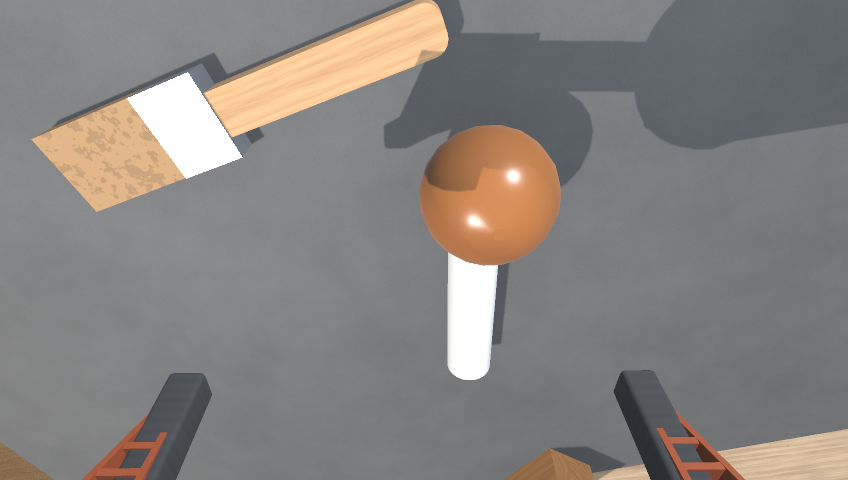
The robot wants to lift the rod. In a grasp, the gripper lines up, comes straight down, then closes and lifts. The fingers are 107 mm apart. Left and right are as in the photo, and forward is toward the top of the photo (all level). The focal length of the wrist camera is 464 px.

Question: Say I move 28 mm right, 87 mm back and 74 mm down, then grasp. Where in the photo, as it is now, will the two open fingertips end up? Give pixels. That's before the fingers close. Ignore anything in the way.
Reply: (365, 374) and (578, 373)

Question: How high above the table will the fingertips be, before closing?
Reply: 28 mm

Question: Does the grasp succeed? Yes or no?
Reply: No
